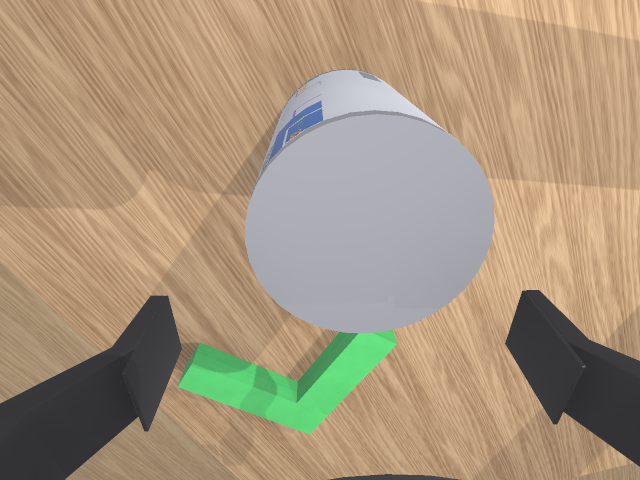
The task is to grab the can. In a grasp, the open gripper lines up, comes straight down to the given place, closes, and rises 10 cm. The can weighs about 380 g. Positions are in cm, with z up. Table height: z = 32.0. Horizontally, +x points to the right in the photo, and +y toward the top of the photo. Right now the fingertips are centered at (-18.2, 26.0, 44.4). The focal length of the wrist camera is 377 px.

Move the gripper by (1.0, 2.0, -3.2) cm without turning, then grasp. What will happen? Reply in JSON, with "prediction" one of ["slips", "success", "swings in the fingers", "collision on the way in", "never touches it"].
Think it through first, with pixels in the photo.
Open fingertips: (225, 212) and (514, 208)
Their height above the table: 9.2 cm
Way in: clear.
The fingers overlap it by 1.8 cm from their tips.
Width at the pads: 7.3 cm
Once gripped, the pads press on it head-on.
Weight: about 380 g
Center of mass: (352, 177), 0.2 cm horizontally from the middle of where it's gripped
The pads can hold that.
Answer: {"prediction": "success"}

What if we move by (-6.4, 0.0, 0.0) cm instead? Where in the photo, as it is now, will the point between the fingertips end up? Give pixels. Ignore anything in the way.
(124, 322)
